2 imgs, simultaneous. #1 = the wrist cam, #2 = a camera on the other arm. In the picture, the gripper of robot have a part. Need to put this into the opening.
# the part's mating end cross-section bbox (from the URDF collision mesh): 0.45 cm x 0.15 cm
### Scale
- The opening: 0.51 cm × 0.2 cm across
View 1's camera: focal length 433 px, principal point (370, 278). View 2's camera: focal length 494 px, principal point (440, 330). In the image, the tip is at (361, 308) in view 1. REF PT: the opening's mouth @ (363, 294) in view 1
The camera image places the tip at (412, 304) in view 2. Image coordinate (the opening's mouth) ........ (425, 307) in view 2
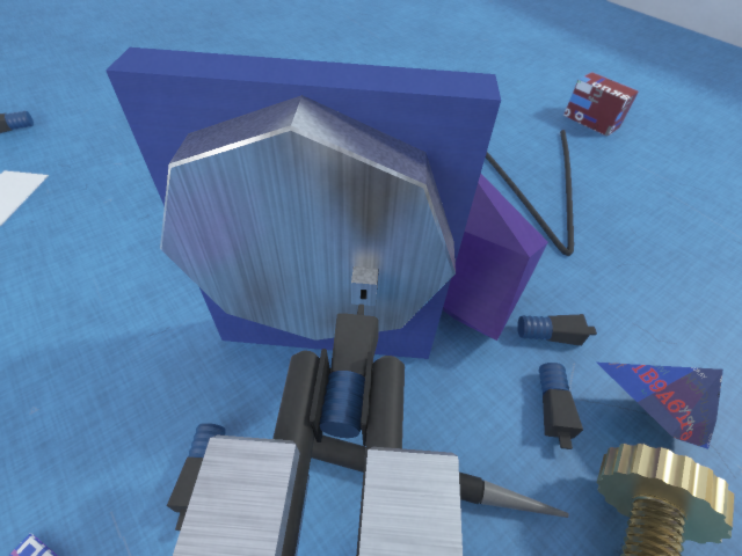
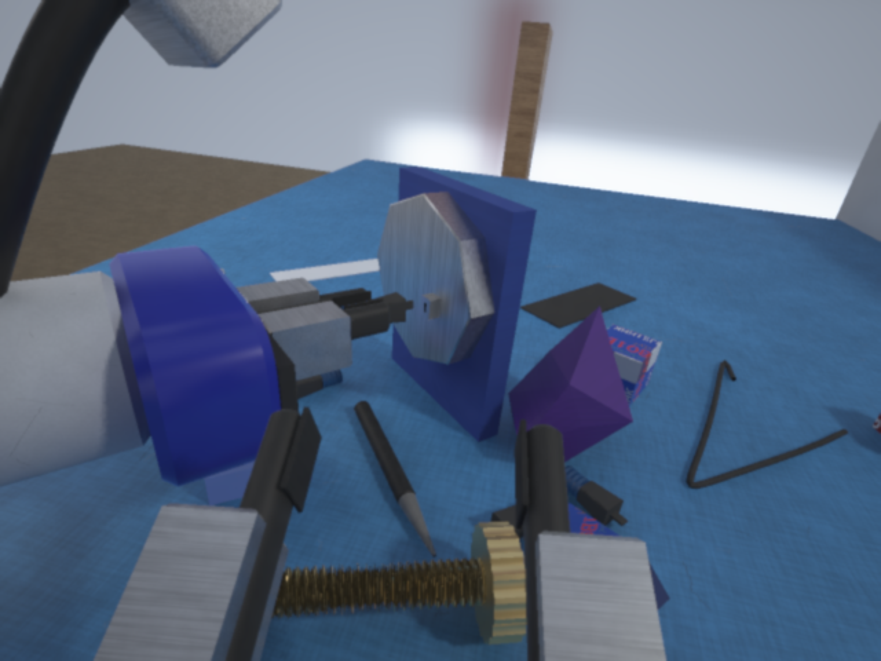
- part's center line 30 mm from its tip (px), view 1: (343, 407)
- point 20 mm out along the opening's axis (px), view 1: (357, 351)
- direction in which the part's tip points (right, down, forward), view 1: [0.14, -0.77, 0.62]
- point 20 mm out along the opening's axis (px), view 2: (389, 315)
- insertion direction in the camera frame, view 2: [0.83, -0.20, 0.52]
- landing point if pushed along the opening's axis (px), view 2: (425, 301)
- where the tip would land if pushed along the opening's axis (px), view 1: (363, 288)

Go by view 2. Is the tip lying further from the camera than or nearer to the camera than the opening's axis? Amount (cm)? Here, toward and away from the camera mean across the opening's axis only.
nearer, 0.2 cm

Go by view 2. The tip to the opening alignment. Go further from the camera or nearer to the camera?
further

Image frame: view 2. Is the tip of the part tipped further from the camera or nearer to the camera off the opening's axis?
nearer

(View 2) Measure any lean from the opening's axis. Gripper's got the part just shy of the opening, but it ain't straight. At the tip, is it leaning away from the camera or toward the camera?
Toward

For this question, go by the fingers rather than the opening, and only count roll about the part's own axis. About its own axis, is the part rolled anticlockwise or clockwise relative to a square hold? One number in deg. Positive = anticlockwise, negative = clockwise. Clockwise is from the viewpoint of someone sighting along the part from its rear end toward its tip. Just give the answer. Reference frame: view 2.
0.0

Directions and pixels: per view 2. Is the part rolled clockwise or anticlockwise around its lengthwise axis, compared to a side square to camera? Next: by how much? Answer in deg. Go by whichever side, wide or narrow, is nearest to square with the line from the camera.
Can't tell exactly from this view: somewhere between 48.0 degrees clockwise and 21.0 degrees anticlockwise. I'd look again from closer, or from another side.
